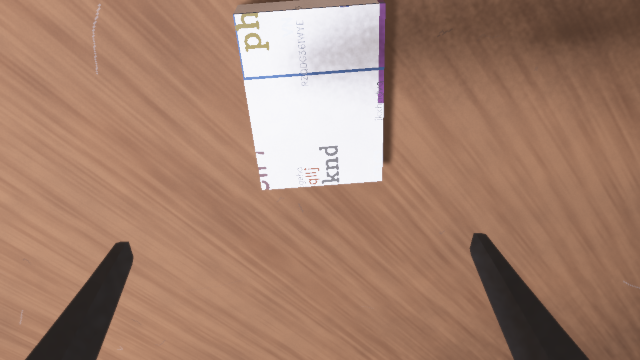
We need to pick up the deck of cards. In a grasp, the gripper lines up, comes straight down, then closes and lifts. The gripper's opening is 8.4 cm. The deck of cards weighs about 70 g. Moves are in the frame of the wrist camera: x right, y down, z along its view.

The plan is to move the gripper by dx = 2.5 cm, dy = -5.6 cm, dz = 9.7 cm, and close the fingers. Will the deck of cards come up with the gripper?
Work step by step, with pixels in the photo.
Open fingertips: (275, 95) and (454, 93)
Their height above the table: 0.8 cm
Way in: a finger hits the deck of cards at (274, 109).
Answer: No
